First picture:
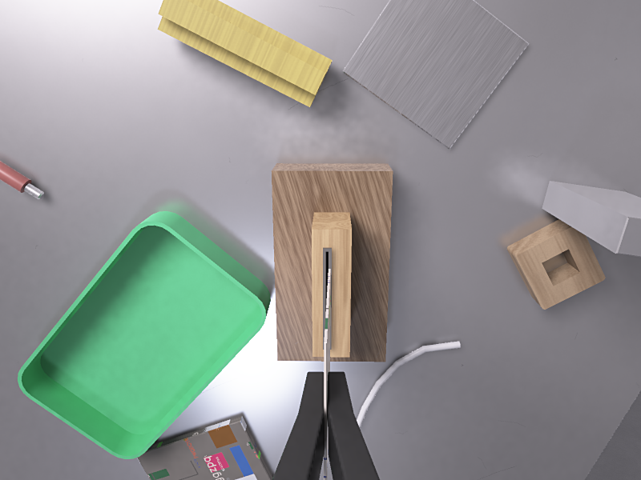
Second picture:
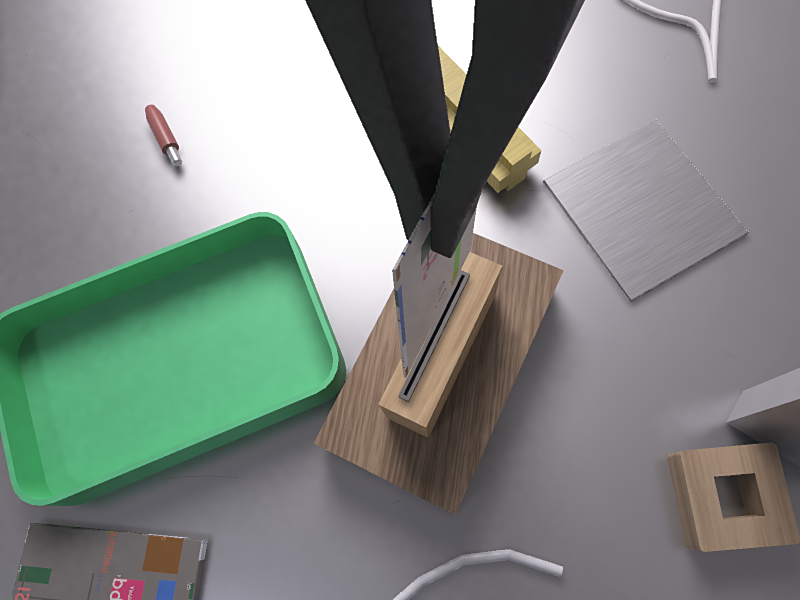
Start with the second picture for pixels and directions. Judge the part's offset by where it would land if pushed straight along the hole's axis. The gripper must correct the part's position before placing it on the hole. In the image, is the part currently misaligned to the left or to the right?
To the right
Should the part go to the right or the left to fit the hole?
It should go to the left.
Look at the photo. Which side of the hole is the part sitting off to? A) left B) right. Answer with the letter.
B
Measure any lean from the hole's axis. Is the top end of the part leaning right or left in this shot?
Right.
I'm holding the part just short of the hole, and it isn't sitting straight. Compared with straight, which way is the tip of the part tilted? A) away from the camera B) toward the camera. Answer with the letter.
B
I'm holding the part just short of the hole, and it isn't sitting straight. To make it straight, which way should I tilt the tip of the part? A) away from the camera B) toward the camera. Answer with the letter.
A
